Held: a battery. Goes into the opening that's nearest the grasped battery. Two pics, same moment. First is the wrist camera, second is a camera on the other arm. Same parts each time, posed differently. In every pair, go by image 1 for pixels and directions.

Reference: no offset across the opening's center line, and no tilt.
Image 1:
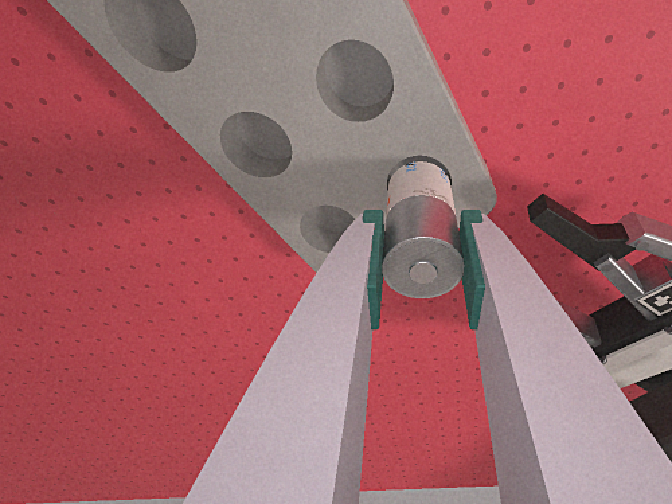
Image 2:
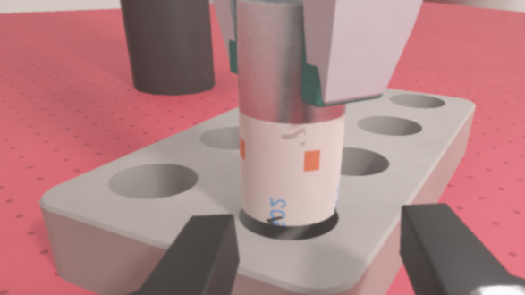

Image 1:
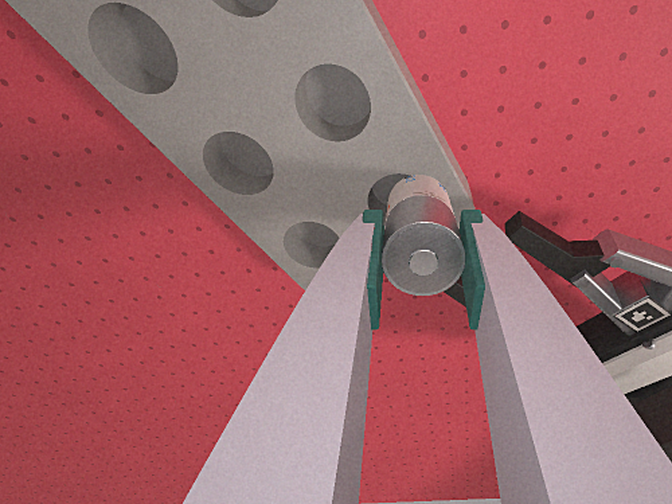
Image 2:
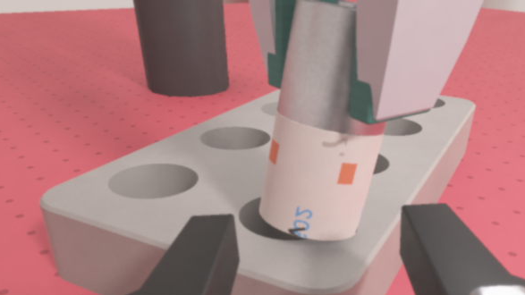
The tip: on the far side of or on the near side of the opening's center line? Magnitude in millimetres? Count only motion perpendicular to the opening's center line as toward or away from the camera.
0.6 mm to the near side
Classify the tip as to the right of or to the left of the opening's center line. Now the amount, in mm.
8.2 mm right
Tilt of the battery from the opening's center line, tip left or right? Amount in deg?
0.4° left
